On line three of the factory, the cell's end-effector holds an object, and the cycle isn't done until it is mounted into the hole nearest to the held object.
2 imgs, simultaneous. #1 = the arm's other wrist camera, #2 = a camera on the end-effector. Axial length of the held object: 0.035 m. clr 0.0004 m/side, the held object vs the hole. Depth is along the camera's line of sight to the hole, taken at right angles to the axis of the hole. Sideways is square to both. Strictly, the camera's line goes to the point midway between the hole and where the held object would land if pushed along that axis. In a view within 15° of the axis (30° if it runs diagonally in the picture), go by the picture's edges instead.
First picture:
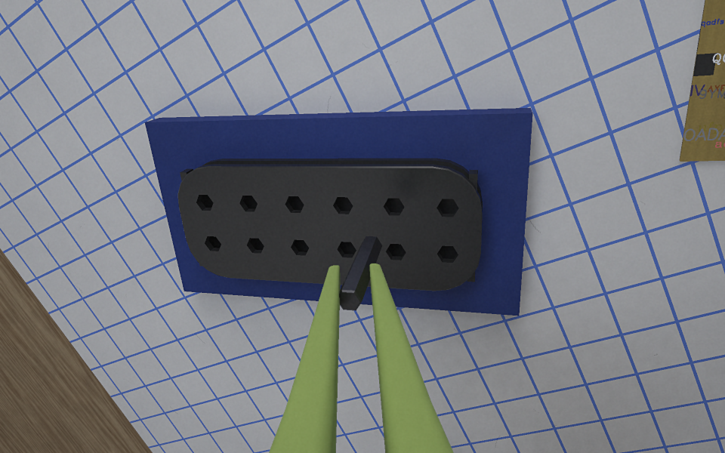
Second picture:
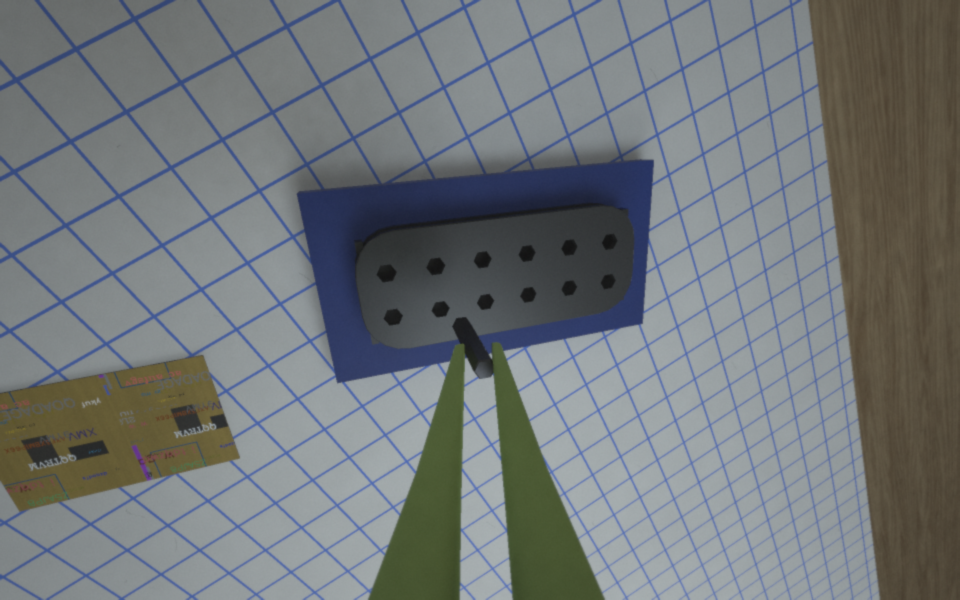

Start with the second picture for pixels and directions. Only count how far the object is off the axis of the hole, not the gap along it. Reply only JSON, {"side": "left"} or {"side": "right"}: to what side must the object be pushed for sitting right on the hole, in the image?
{"side": "left"}
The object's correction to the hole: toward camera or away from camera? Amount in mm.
Away from camera, 1.7 mm.
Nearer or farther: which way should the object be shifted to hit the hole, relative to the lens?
Farther
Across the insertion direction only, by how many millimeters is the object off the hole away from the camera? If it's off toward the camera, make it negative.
-1.7 mm
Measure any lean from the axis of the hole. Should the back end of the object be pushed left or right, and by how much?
Right, 2°
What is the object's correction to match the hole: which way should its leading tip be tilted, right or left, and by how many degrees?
Left, 2 degrees
